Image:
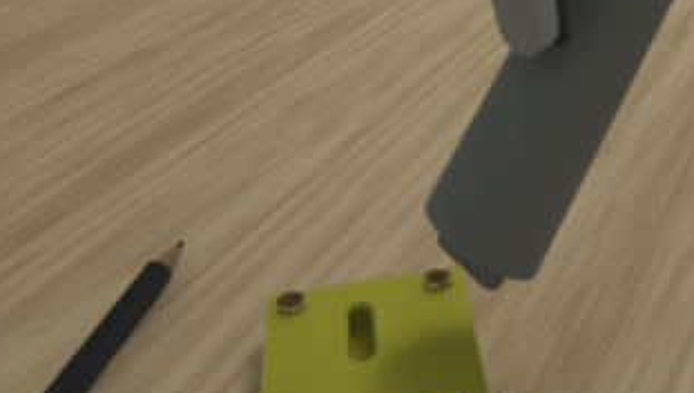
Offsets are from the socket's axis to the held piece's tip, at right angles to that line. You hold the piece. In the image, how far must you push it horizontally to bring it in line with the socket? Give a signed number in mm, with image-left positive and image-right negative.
+23.6 mm
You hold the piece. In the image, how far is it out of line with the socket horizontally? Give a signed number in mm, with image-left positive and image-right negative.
-23.6 mm
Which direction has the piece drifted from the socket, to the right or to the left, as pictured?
It has drifted to the right.
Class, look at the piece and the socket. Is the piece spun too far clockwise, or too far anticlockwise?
anticlockwise
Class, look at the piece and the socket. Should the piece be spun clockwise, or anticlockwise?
clockwise
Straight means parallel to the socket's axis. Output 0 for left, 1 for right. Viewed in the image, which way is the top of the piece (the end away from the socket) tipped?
1
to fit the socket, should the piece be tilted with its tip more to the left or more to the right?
right
